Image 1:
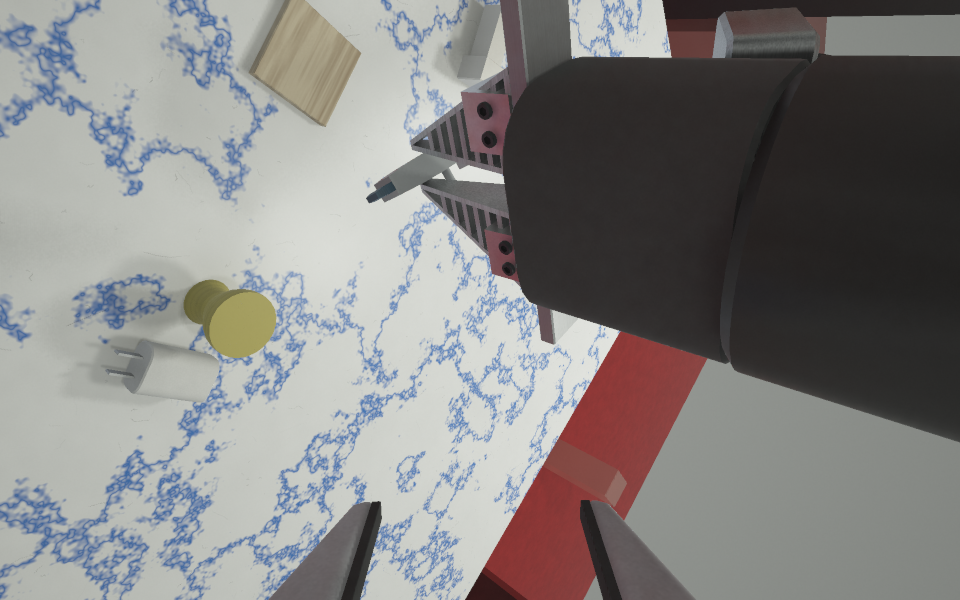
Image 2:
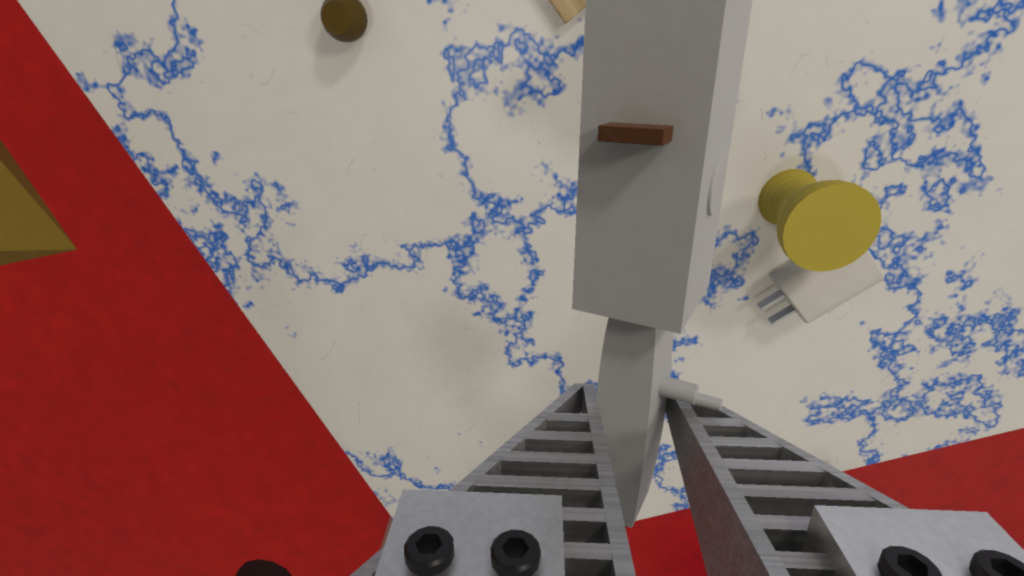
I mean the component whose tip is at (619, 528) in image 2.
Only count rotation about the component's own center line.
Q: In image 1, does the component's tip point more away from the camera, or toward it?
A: Toward
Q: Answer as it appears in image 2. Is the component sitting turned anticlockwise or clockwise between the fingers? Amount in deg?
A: 26° clockwise
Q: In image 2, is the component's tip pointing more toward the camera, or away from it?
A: Away
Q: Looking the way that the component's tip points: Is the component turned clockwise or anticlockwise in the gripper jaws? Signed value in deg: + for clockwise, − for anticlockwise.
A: 26
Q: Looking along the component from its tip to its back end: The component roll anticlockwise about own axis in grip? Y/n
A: Yes
